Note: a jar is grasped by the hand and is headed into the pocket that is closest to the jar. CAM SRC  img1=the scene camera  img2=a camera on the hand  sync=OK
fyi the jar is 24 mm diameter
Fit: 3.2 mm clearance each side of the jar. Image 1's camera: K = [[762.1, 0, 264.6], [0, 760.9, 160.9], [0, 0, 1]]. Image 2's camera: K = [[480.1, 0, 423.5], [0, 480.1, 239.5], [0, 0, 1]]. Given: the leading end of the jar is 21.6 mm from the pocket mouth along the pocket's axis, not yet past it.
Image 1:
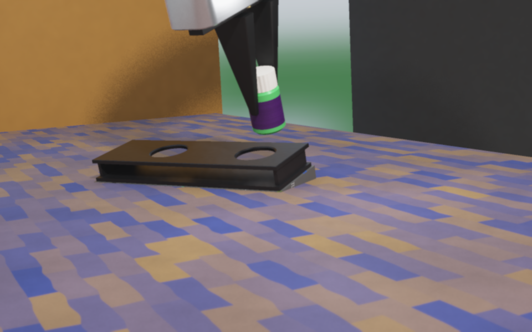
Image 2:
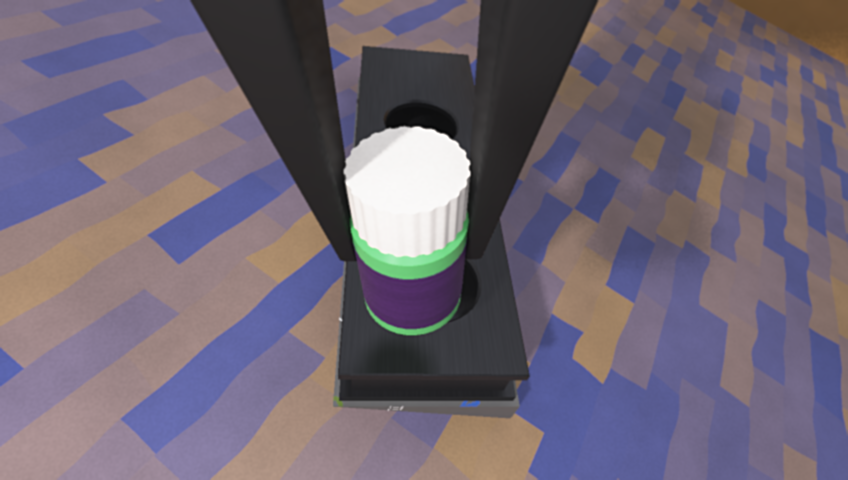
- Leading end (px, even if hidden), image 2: (412, 295)
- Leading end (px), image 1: (269, 129)
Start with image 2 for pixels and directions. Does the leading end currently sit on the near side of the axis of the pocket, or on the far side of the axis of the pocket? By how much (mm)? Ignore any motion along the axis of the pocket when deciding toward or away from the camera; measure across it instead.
22 mm to the near side
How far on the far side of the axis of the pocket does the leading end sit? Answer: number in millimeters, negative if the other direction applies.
-22
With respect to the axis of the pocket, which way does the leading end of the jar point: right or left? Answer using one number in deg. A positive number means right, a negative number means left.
7
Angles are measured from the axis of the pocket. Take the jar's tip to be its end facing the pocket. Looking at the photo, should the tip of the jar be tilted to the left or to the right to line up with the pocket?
To the left.
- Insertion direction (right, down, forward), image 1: [0.14, 0.94, 0.30]
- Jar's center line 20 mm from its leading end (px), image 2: (410, 247)
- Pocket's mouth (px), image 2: (431, 279)
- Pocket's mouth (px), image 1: (255, 153)
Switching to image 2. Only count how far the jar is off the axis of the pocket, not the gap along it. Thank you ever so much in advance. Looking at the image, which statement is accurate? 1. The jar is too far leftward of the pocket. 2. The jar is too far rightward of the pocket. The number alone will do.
1
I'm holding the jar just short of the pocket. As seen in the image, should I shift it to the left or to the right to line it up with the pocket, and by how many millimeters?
To the right, 4 mm
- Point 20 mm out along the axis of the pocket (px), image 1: (251, 127)
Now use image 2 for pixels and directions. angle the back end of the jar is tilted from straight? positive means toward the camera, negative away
+2°
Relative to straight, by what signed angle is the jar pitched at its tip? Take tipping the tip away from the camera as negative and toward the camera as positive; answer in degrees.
-2°
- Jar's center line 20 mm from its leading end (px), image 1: (264, 103)
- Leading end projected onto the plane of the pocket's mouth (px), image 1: (273, 157)
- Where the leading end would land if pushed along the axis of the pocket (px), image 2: (405, 336)
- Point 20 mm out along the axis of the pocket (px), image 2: (440, 238)
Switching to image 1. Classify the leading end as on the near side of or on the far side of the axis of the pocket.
Near side
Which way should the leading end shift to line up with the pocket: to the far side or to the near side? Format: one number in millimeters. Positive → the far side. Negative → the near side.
18
